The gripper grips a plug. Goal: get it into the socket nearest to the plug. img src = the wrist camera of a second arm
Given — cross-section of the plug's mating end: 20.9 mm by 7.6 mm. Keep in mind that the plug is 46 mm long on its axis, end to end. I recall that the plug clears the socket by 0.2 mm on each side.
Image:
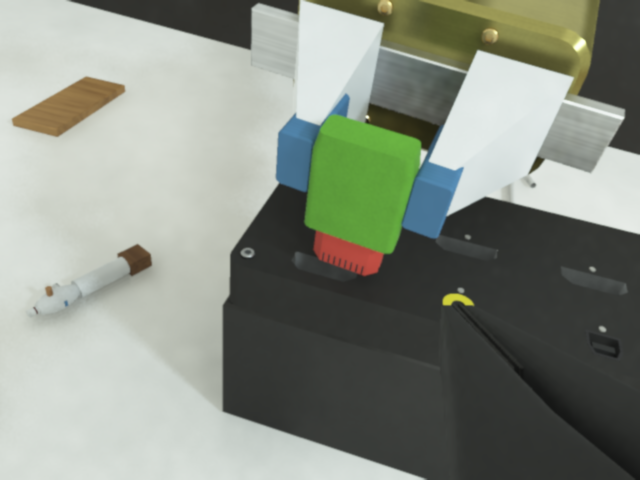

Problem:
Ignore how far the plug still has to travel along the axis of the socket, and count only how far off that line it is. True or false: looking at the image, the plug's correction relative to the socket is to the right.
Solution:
False
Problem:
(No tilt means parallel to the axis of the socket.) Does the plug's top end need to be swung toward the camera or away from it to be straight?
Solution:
The top end needs to be swung away from the camera.
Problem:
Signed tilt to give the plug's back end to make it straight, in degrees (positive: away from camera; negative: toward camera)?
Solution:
+8°
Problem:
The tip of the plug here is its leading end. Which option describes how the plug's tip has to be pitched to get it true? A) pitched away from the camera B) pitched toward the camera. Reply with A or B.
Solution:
B
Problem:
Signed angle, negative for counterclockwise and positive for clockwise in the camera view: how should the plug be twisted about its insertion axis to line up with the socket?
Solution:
-4°
